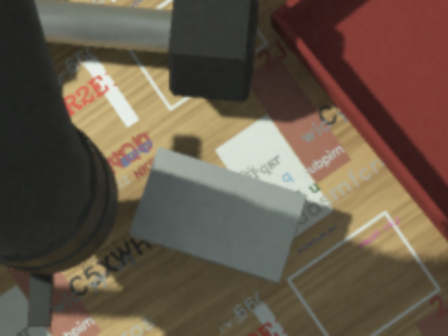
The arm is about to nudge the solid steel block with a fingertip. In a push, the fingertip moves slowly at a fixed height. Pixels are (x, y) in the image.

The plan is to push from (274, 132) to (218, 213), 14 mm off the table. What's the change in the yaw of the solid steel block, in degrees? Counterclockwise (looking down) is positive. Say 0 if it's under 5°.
0
